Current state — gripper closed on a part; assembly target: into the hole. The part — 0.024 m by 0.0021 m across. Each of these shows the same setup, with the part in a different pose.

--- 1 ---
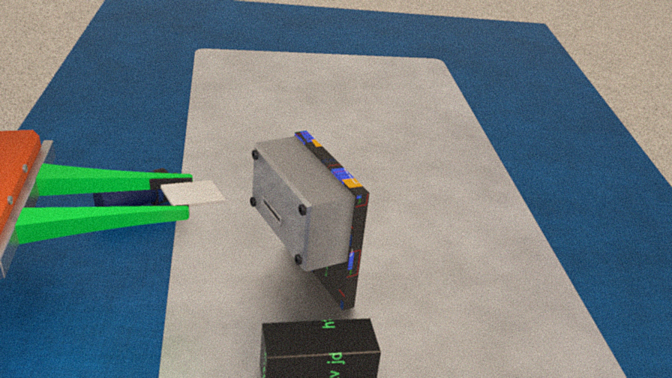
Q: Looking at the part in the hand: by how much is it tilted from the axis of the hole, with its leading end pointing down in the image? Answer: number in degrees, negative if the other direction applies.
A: 5
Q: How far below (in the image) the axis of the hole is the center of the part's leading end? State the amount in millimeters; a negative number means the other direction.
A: -17.7
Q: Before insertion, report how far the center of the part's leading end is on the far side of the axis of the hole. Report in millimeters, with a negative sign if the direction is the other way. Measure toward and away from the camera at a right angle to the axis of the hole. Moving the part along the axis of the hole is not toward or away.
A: 6.4
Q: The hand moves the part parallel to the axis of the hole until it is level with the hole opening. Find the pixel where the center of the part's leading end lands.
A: [261, 183]
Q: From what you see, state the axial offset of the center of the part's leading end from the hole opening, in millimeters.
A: 28.2

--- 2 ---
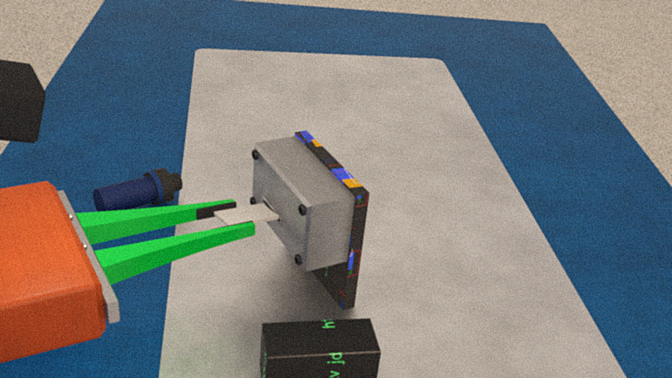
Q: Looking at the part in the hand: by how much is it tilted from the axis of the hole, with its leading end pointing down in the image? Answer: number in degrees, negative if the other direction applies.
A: 1
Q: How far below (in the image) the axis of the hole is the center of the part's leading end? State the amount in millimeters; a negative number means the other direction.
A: 0.0
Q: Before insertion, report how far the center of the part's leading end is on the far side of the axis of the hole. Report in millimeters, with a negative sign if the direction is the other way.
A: -0.2
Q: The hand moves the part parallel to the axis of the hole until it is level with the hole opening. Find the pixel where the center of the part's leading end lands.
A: [271, 210]
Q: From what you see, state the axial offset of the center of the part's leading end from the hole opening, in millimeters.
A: 0.4

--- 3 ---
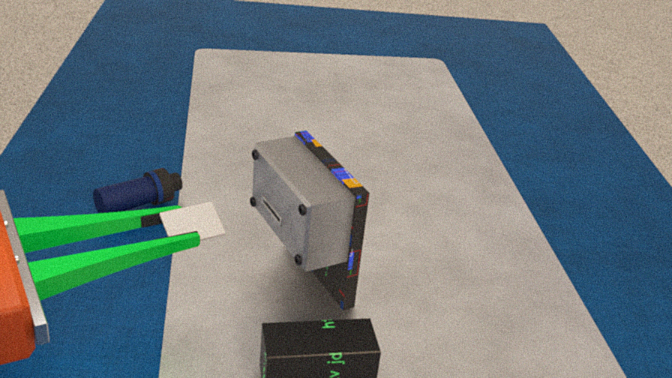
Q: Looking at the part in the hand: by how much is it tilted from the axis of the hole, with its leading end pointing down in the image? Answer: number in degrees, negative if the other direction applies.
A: -1
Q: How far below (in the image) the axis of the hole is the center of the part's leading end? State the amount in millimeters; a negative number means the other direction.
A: -2.1
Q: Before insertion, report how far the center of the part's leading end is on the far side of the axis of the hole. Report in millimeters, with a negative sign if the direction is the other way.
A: -1.2
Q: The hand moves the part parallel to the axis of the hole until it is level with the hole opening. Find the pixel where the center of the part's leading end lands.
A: [271, 207]
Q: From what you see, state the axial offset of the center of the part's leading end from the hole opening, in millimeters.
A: 33.9

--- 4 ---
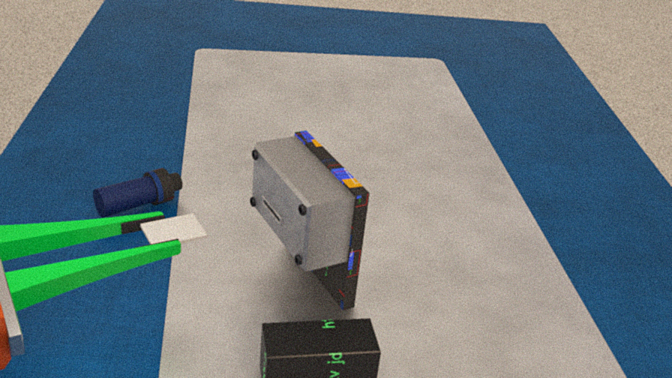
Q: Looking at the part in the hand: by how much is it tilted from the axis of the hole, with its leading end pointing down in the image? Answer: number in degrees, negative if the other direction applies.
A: 0
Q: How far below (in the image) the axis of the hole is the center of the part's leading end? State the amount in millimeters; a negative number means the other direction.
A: 0.0
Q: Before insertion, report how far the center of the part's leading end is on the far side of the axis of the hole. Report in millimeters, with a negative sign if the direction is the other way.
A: 0.0
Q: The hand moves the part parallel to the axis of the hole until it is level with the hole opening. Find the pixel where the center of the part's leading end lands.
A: [270, 210]
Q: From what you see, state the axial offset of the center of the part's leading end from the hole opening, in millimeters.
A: 45.4

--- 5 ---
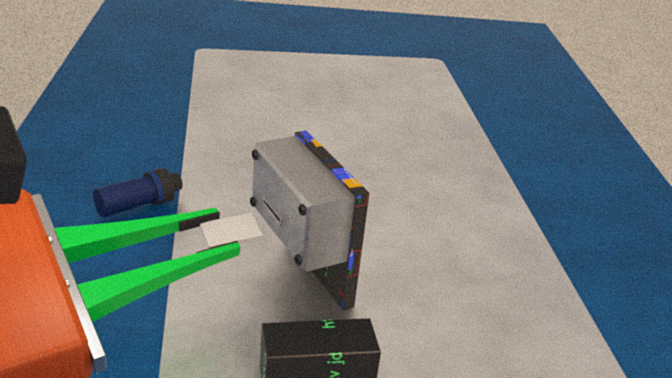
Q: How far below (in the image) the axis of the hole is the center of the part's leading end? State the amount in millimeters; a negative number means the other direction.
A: 6.7
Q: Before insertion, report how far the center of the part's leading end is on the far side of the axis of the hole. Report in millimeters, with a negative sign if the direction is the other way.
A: -7.1
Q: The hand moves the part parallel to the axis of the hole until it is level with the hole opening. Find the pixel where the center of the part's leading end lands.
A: [277, 220]
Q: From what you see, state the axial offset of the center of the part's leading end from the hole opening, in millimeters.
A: 13.2

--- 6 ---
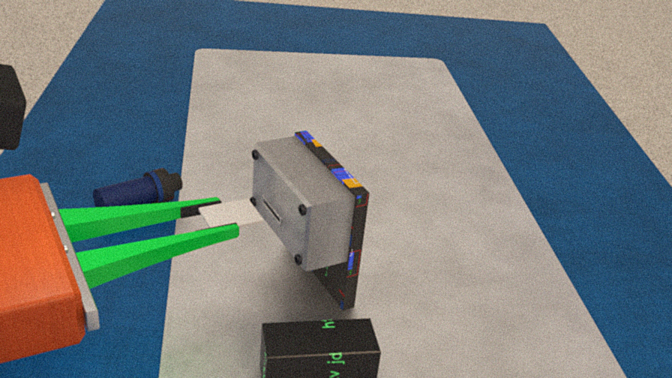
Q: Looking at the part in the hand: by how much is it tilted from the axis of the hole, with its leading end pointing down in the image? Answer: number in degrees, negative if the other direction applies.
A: 0
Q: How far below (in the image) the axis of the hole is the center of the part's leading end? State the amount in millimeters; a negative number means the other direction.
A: -2.1
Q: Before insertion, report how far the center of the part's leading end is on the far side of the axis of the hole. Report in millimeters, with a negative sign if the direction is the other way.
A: 0.8
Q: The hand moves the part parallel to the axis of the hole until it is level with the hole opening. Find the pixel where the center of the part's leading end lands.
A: [269, 207]
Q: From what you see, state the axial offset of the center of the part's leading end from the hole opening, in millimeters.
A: 9.4

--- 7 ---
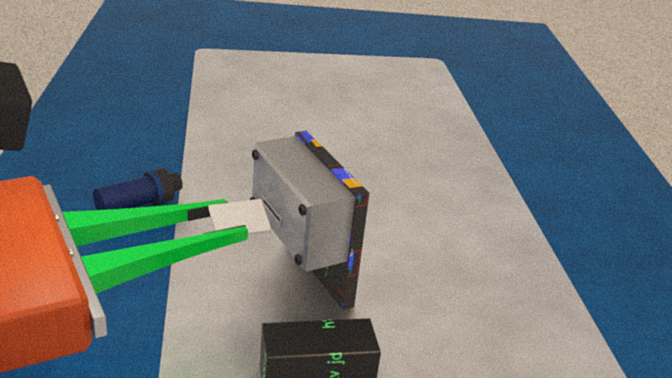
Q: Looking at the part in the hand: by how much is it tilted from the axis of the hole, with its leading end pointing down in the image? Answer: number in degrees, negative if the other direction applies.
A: 4
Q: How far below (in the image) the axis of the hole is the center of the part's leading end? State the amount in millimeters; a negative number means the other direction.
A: 2.0
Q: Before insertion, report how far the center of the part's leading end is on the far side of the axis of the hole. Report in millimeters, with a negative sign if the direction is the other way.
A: -14.5
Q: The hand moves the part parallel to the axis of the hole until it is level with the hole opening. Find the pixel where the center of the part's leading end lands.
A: [280, 212]
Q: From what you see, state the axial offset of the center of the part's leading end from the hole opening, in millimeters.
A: 9.3

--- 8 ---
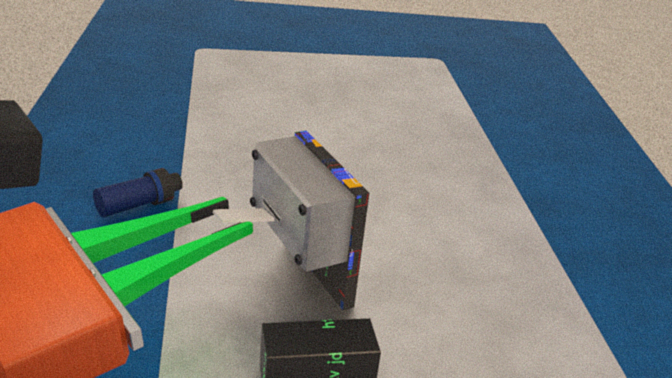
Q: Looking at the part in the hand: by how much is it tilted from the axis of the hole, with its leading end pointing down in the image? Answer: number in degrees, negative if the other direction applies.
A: 10
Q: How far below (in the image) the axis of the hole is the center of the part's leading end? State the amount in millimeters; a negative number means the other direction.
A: 2.0
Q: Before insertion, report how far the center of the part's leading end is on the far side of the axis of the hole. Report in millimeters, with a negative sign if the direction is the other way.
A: 1.3
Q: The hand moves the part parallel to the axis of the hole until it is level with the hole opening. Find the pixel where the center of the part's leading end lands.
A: [270, 214]
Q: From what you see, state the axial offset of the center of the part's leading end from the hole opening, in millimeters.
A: 1.6
